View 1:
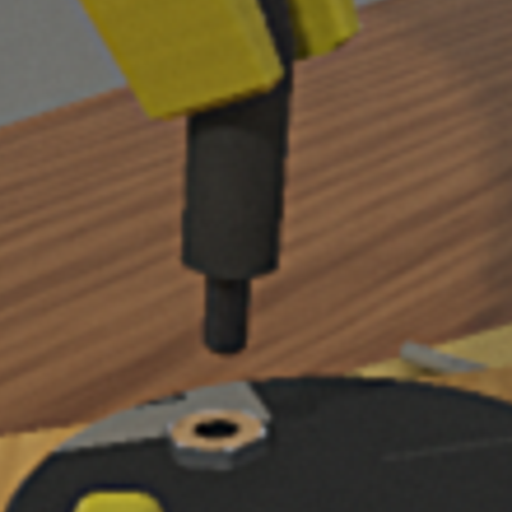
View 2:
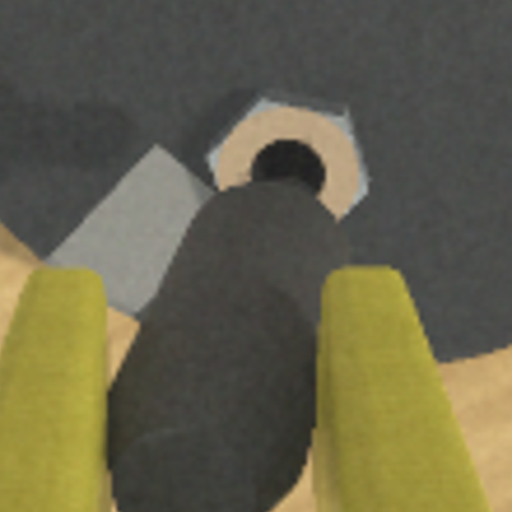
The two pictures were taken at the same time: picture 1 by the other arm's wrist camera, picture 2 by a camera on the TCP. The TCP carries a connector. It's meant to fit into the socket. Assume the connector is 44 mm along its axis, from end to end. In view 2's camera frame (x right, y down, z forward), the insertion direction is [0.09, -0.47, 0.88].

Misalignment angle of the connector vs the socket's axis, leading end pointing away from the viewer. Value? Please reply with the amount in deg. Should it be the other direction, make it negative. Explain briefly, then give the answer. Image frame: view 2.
Leading end at [286, 207]
30 mm back along its center line: [224, 379]
If it were straight, that would be at [259, 415]
The difference has a component of 30.0 px toward the viewer
At about 14.56 px/mm, that's 30.0 / 14.56 = 2.1 mm
Its back end leans asin(2.1 / 30) = 4° that way, so its leading end points away from the viewer
Answer: 4
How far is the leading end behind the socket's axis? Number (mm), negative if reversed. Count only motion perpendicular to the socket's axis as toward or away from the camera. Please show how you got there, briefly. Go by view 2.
View 2: leading end at [286, 207], socket at [287, 174]
View 1: leading end at [224, 349], socket at [216, 429]
Let g be the gap along the axis, d the offset away from view 2's camera, and s the offset to the right in view 2
s ≈ 0.2 mm
In view 2 it looks 2.5 mm out along the axis: 0.4 g + 0.92 d = 2.5
In view 1 it looks 9.6 mm out along the axis: 0.91 g + 0.27 d - 0.31 s = 9.6
Solving: g = 11.3 mm, d = -2.2 mm
Answer: -2.2
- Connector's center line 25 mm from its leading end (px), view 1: [237, 146]
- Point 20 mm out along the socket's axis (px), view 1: [208, 276]
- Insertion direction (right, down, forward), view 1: [0.02, 0.88, 0.48]
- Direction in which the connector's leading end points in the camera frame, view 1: [-0.08, 0.89, 0.46]
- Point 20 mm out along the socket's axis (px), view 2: [273, 287]
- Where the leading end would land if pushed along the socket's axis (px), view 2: [293, 149]
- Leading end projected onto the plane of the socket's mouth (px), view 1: [228, 434]
